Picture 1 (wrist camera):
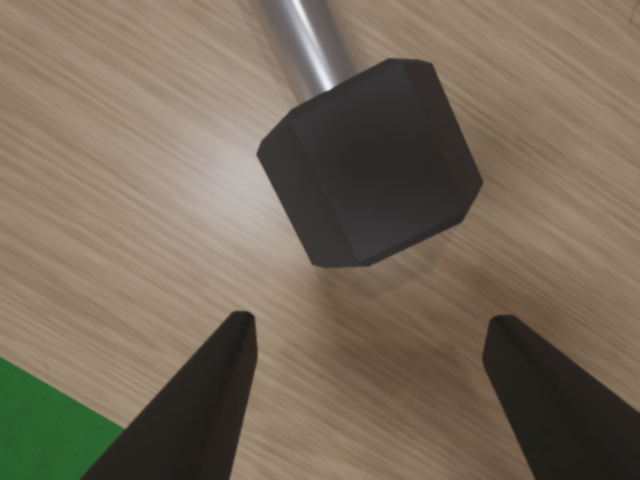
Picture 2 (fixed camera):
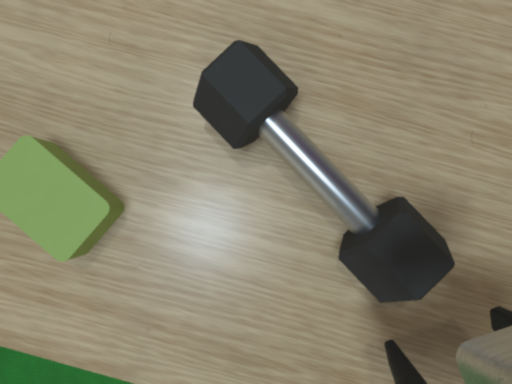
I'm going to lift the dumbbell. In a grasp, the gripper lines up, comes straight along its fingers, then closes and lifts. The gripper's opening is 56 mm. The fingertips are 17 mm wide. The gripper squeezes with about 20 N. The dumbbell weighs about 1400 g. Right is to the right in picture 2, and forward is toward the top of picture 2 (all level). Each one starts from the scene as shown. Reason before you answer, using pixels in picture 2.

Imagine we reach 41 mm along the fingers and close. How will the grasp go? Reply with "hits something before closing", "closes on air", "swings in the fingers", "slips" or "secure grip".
Open fingertips: (363, 305) and (440, 281)
Their height above the table: 28 mm
Way in: clear.
The fingers overlap it by 19 mm from their tips.
They meet a corner or a slope.
That's too steep for friction to hold.
Answer: slips

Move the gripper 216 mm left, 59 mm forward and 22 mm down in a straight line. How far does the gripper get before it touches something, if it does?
Path of the gripper's tip: (442, 334) to (80, 225)
Height above the table: 68 mm to 46 mm
Nothing is in the way.
Answer: All the way

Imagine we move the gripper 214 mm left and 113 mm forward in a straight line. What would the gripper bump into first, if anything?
Path of the gripper's tip: (442, 334) to (62, 132)
Height above the table: 68 mm to 68 mm
Nothing is in the way.
Answer: Nothing
